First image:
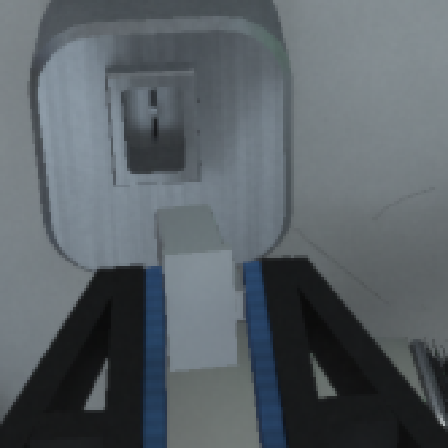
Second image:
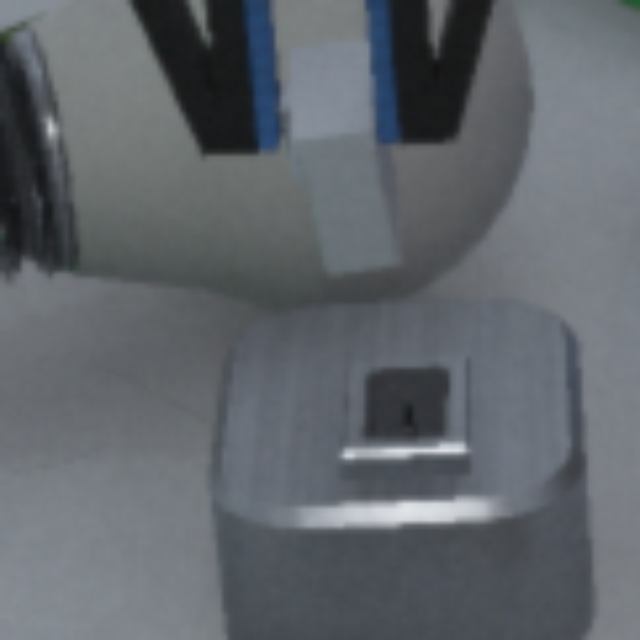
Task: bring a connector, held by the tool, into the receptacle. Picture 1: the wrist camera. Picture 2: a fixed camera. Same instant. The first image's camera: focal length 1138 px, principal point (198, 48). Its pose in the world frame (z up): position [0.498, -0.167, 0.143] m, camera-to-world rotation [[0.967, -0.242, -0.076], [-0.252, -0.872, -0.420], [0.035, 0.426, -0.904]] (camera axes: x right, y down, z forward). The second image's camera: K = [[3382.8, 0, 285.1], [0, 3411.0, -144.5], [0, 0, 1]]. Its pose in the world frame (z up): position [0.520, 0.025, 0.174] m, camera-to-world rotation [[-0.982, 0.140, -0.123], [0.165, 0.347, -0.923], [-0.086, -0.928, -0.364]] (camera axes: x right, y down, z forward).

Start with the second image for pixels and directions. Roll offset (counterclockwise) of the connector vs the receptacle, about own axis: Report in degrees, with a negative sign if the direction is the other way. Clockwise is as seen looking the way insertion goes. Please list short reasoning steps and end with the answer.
Across its leading end, its midline runs from (326, 235) to (400, 225)
Matched to the receptacle, that would run from (326, 235) to (400, 225)
So it's rolled about 0°
Final answer: 0
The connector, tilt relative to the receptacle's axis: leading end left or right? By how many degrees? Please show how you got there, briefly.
Leading end at (363, 230)
10 mm back along its center line: (344, 144)
If it were straight, that would be at (354, 129)
The difference has a component of 11.6 px left
At about 11.3 px/mm, that's 11.6 / 11.3 = 1.0 mm
Its rear end leans asin(1.0 / 10) = 6° that way, so its leading end points right
Final answer: 6 degrees right
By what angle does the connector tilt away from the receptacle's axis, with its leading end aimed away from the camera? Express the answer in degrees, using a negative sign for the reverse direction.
13
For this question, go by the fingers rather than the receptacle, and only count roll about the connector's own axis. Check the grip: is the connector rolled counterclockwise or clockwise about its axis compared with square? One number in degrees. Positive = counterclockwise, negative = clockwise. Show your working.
Across its leading end, its midline runs from (326, 235) to (400, 225)
Square in the fingers, that would run from (326, 234) to (400, 225)
So it's rolled about 1° counterclockwise
Final answer: 1
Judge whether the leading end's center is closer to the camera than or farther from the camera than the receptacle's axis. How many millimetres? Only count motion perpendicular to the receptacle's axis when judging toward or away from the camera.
9.7 mm farther
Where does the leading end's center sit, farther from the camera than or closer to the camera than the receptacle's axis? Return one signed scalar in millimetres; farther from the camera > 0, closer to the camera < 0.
9.7
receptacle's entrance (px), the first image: (154, 130)
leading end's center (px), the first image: (185, 251)
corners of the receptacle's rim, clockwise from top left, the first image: (120, 88), (181, 85), (185, 171), (127, 174)
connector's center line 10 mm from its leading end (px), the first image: (194, 286)
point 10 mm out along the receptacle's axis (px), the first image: (153, 173)
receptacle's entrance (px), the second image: (406, 402)
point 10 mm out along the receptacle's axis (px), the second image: (398, 302)
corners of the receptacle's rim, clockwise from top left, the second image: (366, 370), (448, 365), (447, 437), (362, 441)
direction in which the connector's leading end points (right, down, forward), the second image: [0.18, 0.81, 0.55]
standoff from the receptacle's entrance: 12.2 mm
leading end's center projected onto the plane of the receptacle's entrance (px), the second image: (373, 350)
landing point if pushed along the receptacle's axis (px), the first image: (182, 195)
